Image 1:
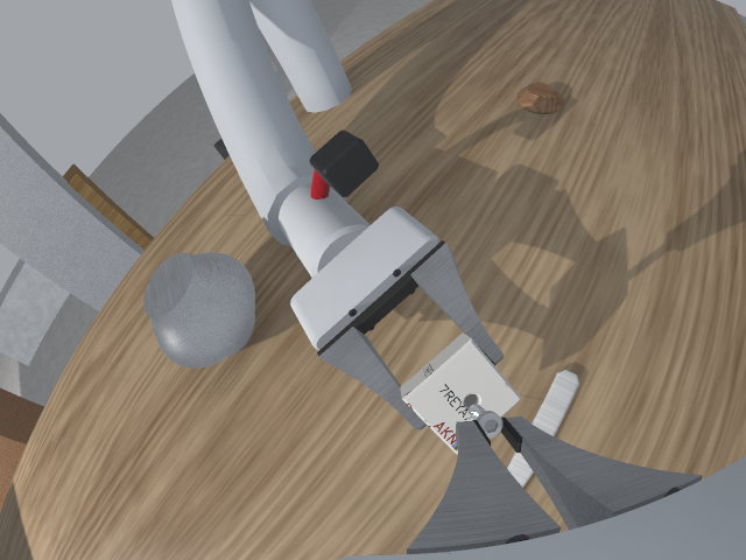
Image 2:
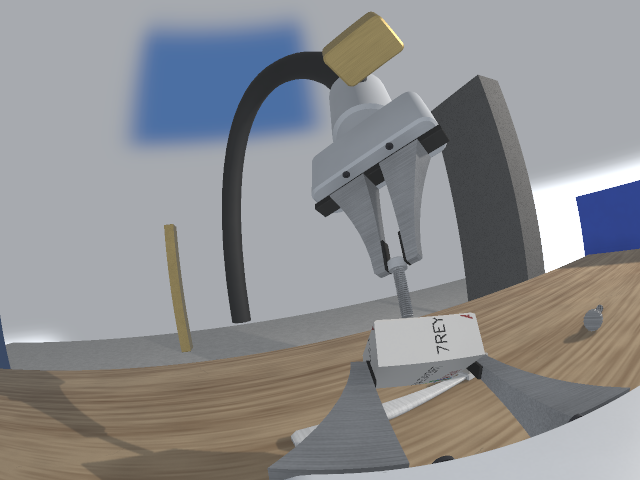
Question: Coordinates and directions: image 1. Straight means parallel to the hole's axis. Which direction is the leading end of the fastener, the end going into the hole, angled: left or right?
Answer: right
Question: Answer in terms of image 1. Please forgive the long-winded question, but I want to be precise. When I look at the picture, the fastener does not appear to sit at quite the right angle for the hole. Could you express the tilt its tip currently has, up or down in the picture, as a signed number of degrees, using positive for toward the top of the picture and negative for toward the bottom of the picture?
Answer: -10°
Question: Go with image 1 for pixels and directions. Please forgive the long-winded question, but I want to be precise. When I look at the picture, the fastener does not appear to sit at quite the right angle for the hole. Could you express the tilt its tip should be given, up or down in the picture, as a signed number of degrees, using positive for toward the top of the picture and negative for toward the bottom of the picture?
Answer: +10°
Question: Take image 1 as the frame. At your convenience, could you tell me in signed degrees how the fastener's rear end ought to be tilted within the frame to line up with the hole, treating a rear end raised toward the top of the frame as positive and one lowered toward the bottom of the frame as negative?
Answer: -10°
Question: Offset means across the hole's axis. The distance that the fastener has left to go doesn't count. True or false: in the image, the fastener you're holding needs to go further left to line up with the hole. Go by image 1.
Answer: False
